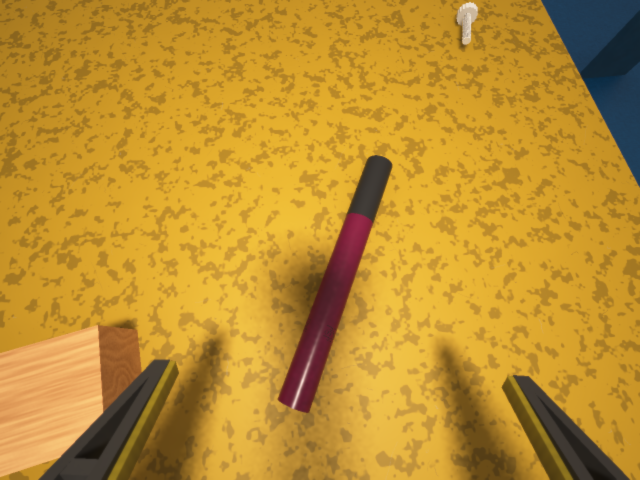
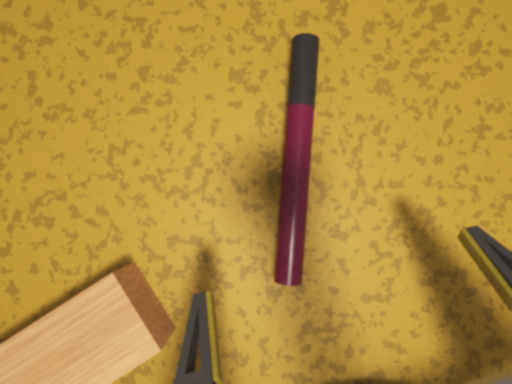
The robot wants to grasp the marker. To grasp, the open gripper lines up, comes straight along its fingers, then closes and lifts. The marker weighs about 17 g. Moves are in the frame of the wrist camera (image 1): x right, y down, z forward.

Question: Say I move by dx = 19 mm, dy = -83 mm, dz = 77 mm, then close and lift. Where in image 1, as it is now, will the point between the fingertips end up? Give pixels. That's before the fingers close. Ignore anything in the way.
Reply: (365, 160)

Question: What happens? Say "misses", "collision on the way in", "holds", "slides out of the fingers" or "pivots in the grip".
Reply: misses
